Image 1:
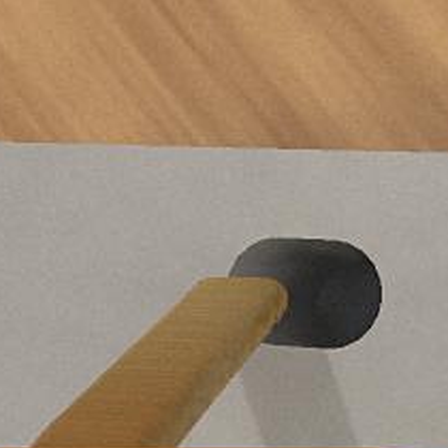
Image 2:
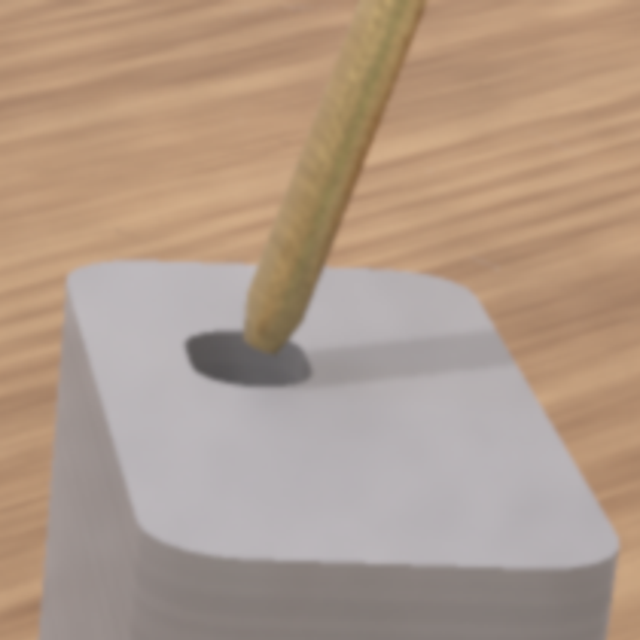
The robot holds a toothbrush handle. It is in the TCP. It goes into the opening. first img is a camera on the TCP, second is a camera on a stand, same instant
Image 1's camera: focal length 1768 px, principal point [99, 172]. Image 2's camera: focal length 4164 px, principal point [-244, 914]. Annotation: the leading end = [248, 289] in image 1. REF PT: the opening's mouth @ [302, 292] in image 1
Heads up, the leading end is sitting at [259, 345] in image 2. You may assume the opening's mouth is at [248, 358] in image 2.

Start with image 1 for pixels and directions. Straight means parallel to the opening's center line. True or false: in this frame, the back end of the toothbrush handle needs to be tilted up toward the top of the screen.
True

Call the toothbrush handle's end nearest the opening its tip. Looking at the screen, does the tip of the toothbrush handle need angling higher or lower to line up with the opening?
Lower

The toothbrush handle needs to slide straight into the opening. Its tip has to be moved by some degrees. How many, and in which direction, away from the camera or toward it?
10 degrees, toward the camera.

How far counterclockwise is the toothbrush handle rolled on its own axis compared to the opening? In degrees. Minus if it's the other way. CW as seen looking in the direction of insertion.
1

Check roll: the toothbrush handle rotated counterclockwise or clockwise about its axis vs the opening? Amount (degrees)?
counterclockwise, 1°

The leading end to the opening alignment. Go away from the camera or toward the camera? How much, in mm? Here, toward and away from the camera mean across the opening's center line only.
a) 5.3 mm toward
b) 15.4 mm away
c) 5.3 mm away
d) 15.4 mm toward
a

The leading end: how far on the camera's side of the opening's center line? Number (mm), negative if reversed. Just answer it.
-5.3
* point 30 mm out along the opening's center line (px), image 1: [208, 273]
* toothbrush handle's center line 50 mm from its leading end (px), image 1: [121, 427]
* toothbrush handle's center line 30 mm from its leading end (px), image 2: [371, 57]
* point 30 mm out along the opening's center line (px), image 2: [276, 65]
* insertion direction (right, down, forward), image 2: [-0.04, 0.90, 0.43]
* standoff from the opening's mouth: 3.1 mm
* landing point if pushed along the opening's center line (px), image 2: [256, 375]
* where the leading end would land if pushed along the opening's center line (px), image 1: [257, 291]

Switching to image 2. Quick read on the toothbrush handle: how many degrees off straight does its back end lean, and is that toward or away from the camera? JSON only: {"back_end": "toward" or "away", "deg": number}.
{"back_end": "away", "deg": 10}

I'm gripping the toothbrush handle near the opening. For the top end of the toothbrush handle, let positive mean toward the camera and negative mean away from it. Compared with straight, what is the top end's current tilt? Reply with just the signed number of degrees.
-10
